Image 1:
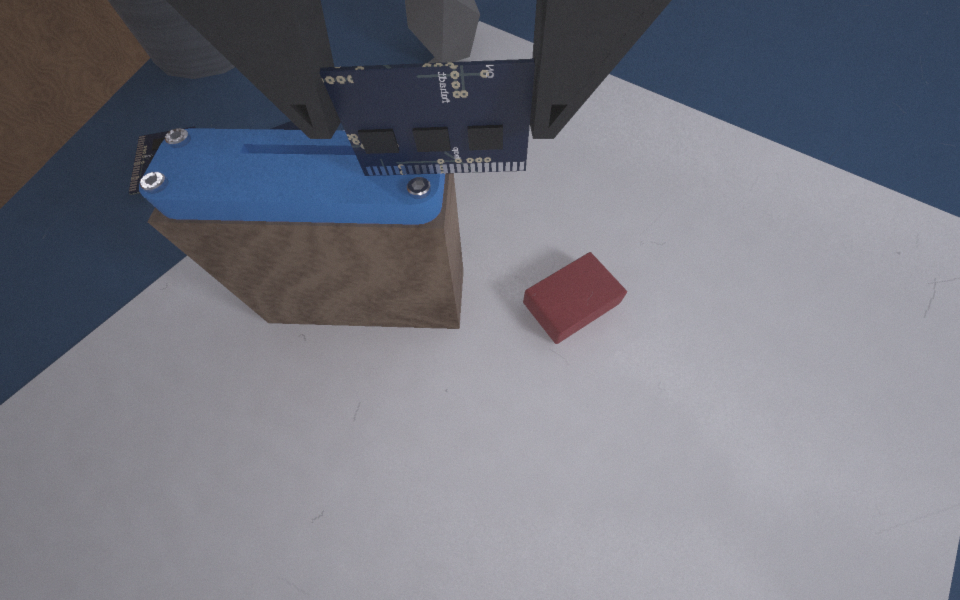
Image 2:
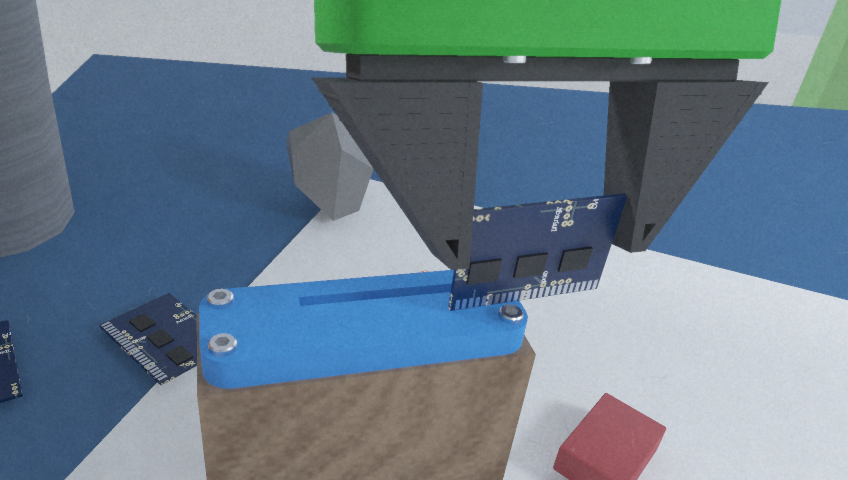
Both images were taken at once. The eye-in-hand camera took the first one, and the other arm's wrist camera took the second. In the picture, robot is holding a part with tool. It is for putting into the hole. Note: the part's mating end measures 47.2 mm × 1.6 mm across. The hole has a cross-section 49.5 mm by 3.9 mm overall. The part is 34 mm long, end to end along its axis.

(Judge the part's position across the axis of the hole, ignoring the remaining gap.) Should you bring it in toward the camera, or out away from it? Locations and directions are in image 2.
In toward the camera
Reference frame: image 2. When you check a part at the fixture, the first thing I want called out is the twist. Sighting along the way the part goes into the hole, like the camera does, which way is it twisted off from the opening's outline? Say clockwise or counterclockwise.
counterclockwise
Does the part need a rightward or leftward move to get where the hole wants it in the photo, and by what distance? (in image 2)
Leftward, 40 mm
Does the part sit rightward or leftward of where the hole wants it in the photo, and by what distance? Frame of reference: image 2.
Rightward, 40 mm
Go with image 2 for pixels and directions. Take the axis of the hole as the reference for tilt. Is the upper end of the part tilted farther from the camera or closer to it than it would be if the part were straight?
closer
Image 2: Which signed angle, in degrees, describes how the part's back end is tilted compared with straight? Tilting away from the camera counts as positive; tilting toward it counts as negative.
-4°
